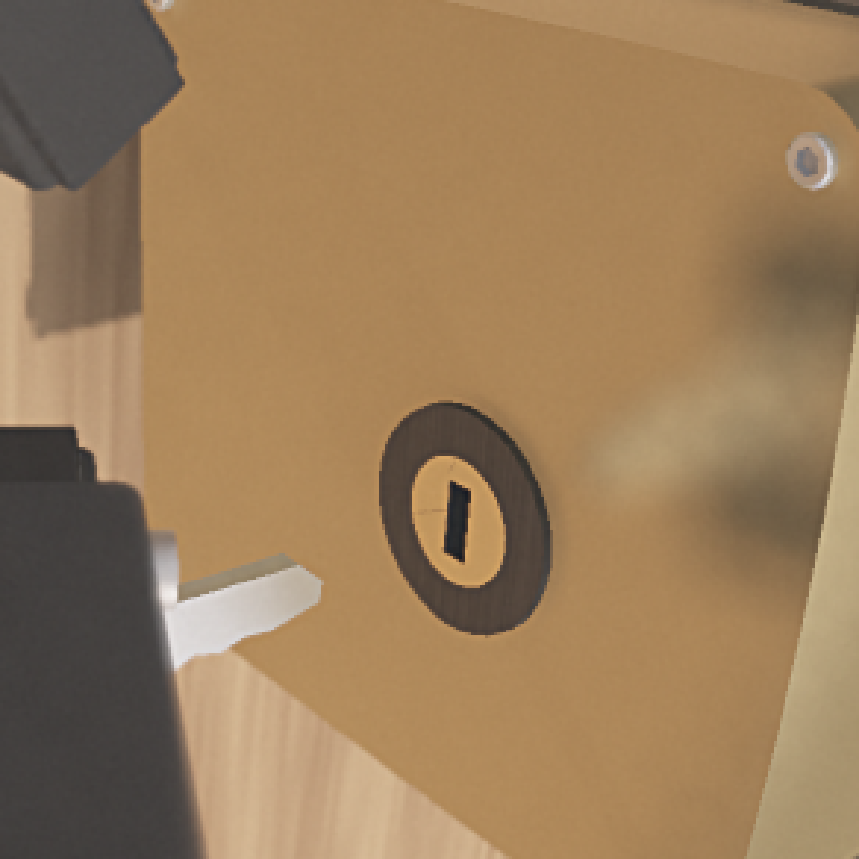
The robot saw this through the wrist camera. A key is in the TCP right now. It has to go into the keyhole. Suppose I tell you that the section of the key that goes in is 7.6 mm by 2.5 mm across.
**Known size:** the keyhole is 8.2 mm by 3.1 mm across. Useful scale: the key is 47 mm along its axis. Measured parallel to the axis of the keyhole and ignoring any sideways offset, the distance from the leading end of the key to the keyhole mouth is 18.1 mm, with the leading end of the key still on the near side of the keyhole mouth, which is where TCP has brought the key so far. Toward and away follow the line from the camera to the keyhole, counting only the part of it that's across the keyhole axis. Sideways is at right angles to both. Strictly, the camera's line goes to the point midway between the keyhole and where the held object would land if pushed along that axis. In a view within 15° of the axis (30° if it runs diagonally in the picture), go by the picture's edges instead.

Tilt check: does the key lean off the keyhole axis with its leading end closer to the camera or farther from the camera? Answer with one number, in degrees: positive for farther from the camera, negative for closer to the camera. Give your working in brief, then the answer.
If it were straight, the key would be seen about 56° from end-on
It's seen about 55° from end-on
Its back end leans 56 - 55 = 1° closer to the camera, so its leading end points farther from the camera
Answer: 1
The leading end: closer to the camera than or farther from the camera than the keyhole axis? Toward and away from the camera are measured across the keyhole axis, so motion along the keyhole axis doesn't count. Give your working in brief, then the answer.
Leading end at (312, 585), keyhole at (457, 521)
Gap along the axis ≈ 18.1 mm
Pushed straight in, it lands at (454, 530)
Its miss has a component of 5.8 px farther from the camera
Scale that way ≈ 6.35 px/mm
Offset = 5.8 / 6.35 = 0.9 mm
Answer: farther
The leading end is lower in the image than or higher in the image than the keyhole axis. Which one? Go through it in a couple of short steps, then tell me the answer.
Leading end at (312, 585), keyhole at (457, 521)
Gap along the axis ≈ 18.1 mm
Pushed straight in, it lands at (454, 530)
Its miss has a component of 7.3 px down in the image
Scale that way ≈ 10.03 px/mm
Offset = 7.3 / 10.03 = 0.7 mm
Answer: lower
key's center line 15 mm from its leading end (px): (179, 628)
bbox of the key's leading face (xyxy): [302, 568, 321, 601]
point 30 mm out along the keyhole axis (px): (210, 614)
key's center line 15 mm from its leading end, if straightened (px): (178, 634)
